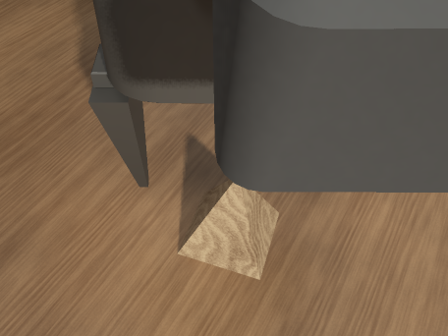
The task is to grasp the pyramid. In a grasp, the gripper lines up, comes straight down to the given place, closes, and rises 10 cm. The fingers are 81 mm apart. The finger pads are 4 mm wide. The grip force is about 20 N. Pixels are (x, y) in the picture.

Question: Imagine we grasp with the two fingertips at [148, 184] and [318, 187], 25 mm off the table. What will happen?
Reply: It slips out as the fingers close.
